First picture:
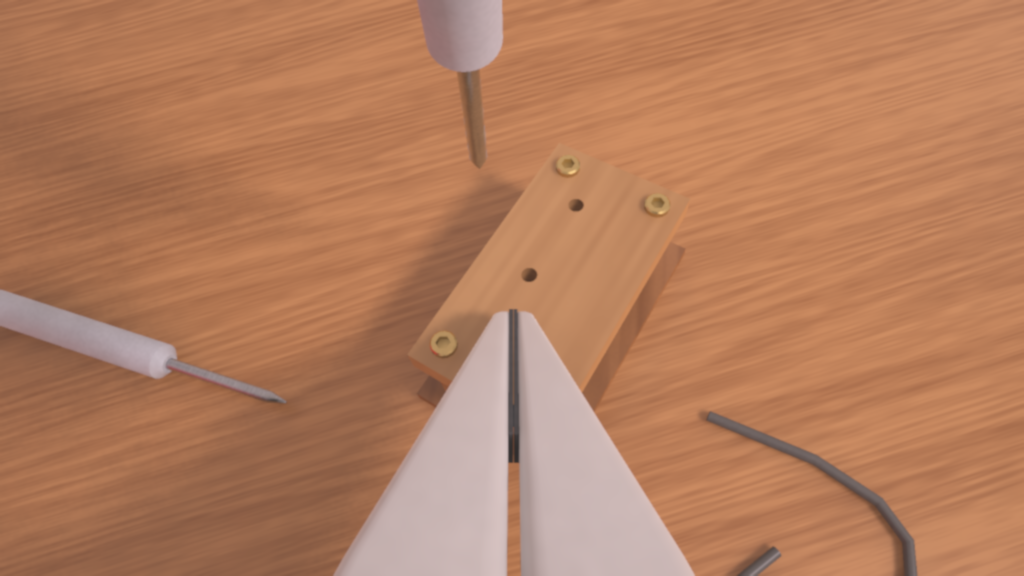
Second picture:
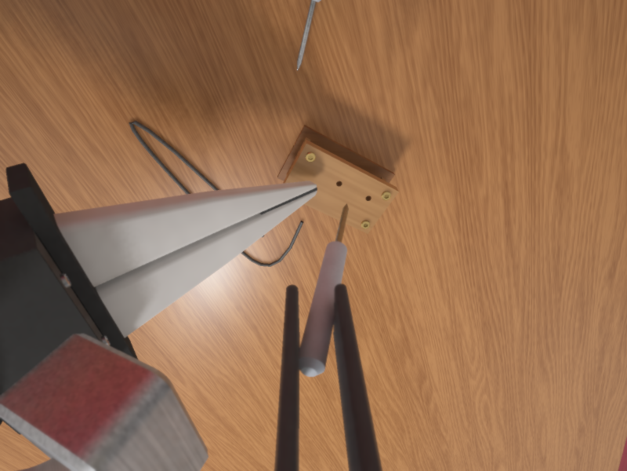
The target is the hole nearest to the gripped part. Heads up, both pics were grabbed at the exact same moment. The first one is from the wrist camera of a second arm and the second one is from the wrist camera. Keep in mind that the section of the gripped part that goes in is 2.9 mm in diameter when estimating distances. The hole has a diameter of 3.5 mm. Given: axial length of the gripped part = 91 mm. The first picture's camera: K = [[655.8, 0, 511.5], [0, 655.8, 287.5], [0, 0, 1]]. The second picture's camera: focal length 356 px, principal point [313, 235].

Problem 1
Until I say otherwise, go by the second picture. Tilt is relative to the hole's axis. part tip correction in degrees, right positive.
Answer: -13.7

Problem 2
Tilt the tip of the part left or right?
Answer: Left

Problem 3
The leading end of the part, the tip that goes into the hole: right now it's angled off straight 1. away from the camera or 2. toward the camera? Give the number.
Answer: 2

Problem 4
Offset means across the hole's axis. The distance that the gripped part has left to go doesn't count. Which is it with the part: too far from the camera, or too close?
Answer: Too close to the camera, 6.1 mm.

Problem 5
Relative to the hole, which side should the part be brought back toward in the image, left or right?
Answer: Left
